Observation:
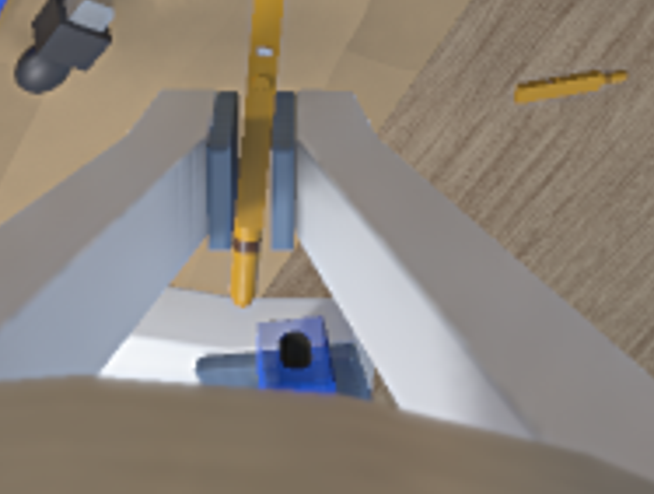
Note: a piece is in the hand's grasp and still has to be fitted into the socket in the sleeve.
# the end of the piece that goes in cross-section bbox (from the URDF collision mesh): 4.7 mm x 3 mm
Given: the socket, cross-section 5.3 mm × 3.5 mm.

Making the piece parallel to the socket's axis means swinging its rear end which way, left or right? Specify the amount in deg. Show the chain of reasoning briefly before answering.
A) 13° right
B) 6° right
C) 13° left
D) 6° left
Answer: Leading end at (242, 301)
30 mm back along its center line: (265, 41)
If it were straight, that would be at (234, 103)
The difference has a component of 31.3 px right
At about 9.96 px/mm, that's 31.3 / 9.96 = 3.1 mm
Its rear end leans asin(3.1 / 30) = 6° that way, so its leading end points left
Final answer: D
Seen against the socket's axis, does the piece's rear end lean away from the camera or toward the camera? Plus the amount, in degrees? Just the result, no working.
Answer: 25° away
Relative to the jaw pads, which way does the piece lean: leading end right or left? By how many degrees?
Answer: 5° left
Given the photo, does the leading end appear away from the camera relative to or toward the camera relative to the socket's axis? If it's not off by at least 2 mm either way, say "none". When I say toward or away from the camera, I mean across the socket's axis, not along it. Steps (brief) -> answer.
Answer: Leading end at (242, 301), socket at (295, 350)
Gap along the axis ≈ 0.8 mm
Pushed straight in, it lands at (242, 305)
Its miss has a component of 46.4 px away from the camera
Scale that way ≈ 7.28 px/mm
Offset = 46.4 / 7.28 = 6.4 mm
Final answer: away
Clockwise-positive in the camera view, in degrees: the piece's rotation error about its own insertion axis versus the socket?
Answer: 9°
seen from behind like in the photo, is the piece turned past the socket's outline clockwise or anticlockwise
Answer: clockwise
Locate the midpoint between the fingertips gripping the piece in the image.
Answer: (256, 137)
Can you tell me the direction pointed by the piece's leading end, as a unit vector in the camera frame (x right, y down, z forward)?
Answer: [-0.10, 0.95, 0.31]
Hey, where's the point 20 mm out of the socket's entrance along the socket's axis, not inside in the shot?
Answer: (295, 226)
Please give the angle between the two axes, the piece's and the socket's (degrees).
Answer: 26
